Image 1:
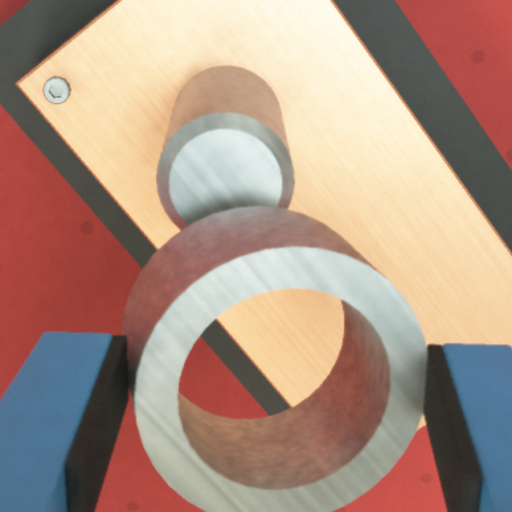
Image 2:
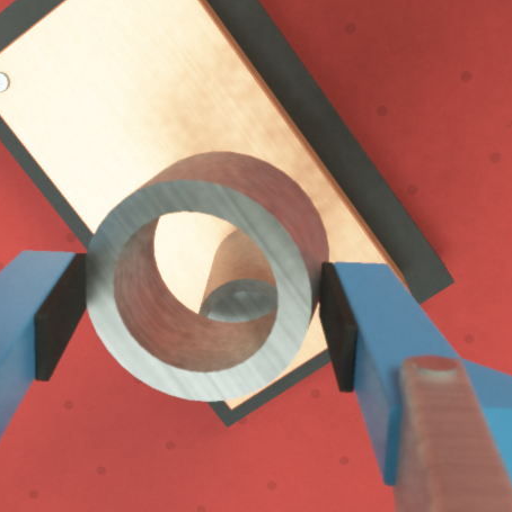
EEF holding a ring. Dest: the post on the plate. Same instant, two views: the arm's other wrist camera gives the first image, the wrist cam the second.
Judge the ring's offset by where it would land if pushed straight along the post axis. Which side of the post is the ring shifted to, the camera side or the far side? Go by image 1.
The far side, 19.0 mm.
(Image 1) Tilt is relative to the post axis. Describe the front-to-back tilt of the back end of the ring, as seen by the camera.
Leaning toward the camera
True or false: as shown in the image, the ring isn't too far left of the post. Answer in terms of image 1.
True
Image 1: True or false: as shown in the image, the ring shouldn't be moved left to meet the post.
False
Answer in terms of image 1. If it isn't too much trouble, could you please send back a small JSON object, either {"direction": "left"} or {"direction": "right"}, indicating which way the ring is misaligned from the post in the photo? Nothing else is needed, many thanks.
{"direction": "right"}
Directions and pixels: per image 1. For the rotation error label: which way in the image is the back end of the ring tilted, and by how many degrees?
Right, 10°
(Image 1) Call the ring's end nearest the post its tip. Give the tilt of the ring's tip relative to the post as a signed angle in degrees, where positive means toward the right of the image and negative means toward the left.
-10°
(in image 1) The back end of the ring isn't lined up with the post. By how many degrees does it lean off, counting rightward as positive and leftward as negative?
+10°
